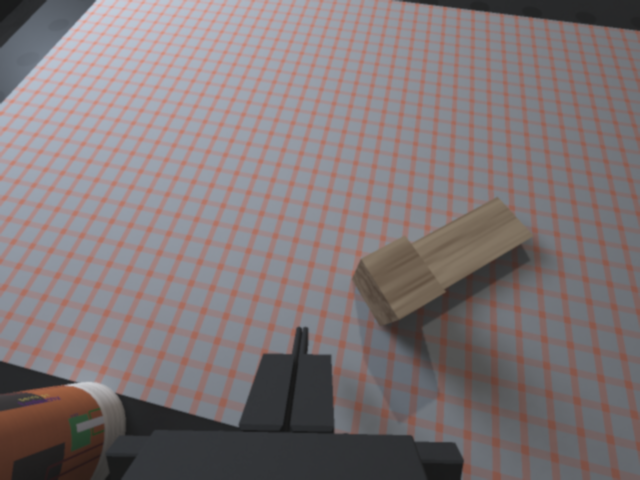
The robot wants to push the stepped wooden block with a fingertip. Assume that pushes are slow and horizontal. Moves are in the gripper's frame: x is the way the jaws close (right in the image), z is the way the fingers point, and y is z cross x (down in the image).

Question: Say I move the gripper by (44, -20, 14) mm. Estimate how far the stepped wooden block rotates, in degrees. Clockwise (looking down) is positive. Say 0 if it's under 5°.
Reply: 0
